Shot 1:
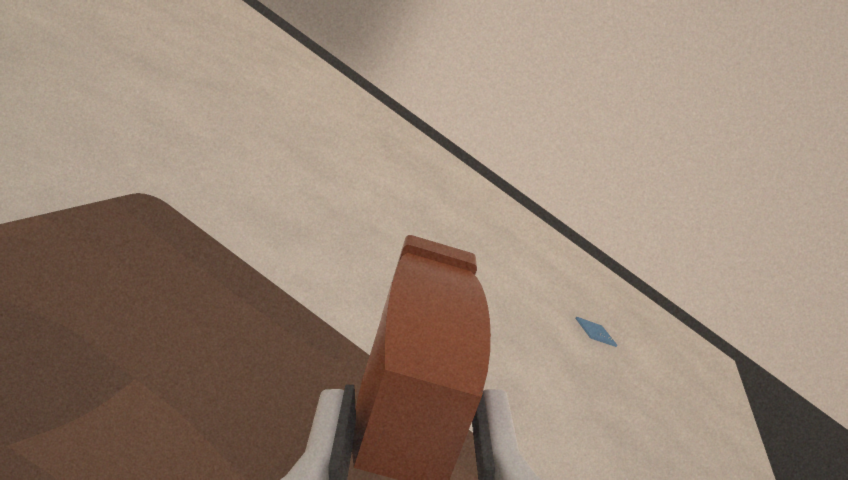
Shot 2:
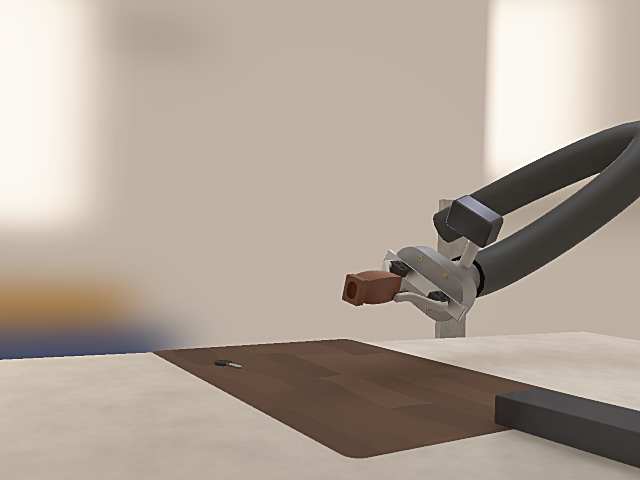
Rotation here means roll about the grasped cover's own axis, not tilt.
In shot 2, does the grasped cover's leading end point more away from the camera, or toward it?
toward
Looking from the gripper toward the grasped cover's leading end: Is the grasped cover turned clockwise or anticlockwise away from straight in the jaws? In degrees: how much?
clockwise, 17°
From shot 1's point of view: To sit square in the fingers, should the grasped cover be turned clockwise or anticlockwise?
anticlockwise
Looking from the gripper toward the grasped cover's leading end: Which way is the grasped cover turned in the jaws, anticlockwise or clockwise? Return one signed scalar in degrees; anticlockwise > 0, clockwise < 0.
-17
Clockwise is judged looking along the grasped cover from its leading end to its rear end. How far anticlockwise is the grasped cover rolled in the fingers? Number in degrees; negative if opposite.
17
